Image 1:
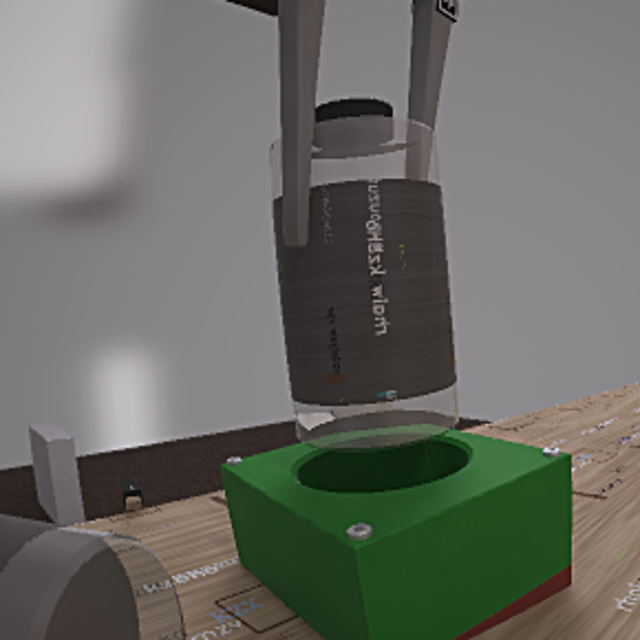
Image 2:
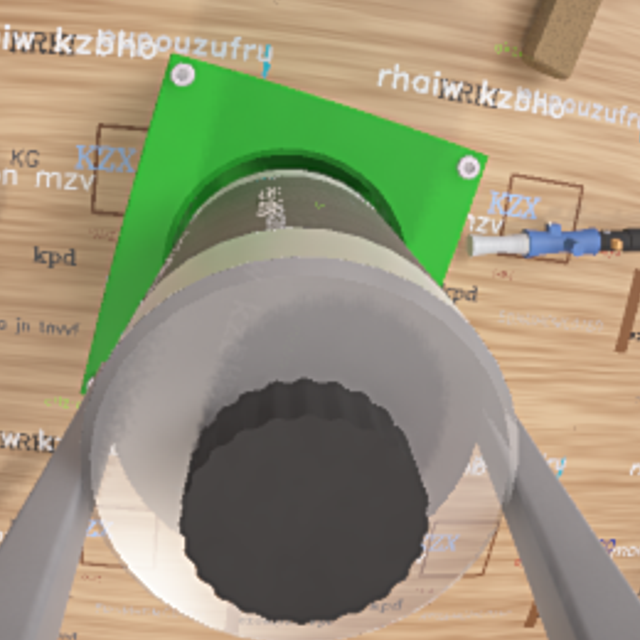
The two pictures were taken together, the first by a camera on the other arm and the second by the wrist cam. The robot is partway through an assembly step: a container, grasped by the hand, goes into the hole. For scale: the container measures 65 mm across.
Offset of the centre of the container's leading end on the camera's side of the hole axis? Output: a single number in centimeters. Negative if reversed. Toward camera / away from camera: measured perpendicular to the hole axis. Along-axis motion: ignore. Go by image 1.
0.00
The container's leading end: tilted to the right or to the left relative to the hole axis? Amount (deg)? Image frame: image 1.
0°
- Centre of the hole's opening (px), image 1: (381, 458)
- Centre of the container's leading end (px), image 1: (378, 428)
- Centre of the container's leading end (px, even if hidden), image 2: (286, 282)
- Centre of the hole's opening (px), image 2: (285, 271)
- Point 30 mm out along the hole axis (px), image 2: (287, 298)
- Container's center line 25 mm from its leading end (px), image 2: (288, 307)
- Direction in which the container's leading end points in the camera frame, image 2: [0.00, -0.30, 0.95]
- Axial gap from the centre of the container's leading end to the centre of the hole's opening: 1.27 cm
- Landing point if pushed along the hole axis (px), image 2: (285, 271)
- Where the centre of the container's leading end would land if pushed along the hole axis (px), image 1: (381, 458)
